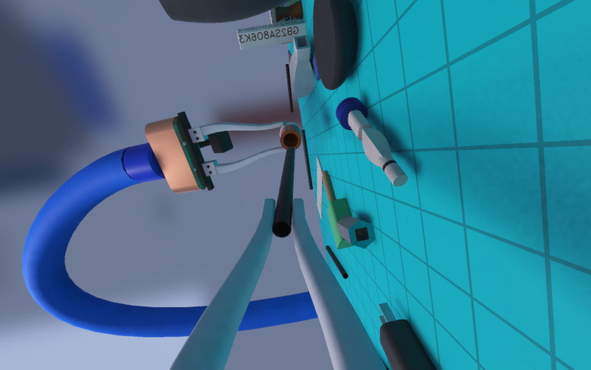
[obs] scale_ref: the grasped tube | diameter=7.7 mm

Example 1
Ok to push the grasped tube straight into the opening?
Yes. It's lined up and straight, so guide it straight in.
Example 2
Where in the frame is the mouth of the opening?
(290, 140)
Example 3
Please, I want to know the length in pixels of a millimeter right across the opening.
0.9
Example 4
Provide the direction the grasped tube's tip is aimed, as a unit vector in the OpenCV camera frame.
[0.01, -0.36, 0.93]
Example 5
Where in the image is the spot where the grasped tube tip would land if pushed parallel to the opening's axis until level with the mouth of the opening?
(290, 138)
